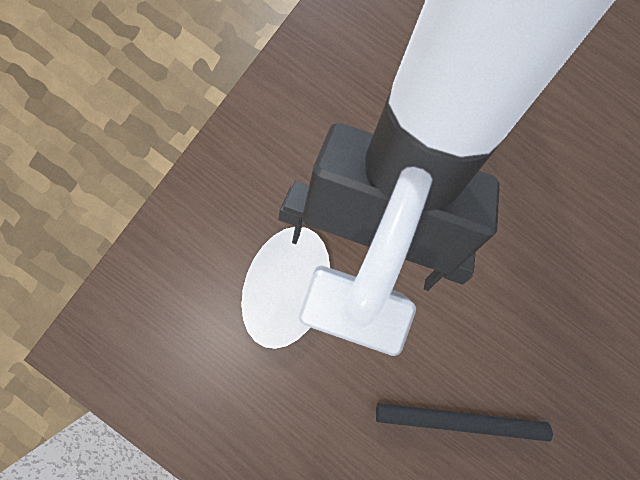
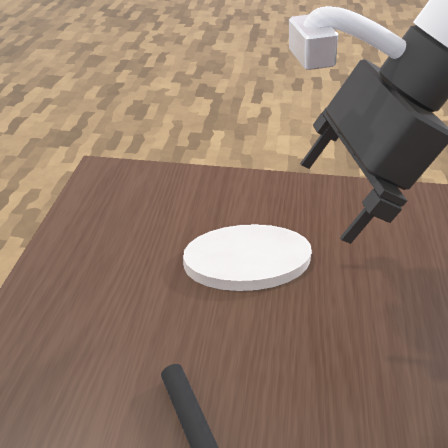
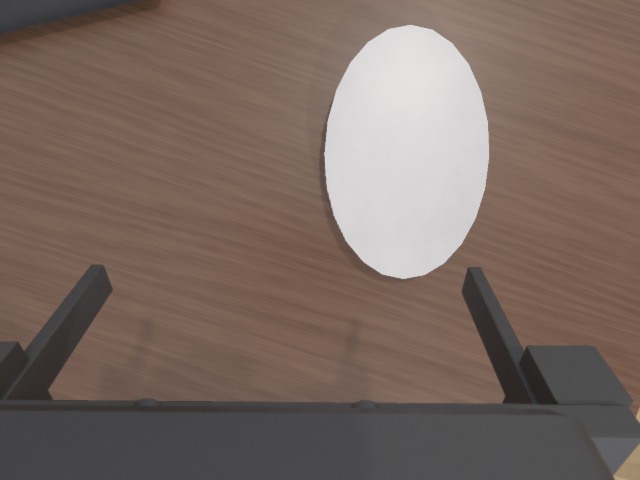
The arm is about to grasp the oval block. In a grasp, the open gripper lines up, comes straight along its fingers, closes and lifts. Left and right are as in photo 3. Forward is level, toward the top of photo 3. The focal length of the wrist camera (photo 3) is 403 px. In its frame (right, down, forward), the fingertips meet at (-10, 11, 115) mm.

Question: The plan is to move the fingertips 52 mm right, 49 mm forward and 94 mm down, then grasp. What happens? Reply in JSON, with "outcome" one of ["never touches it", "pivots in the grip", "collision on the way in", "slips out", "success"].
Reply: {"outcome": "success"}

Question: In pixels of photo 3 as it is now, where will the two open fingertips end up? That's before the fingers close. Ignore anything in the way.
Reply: (305, 150) and (504, 151)
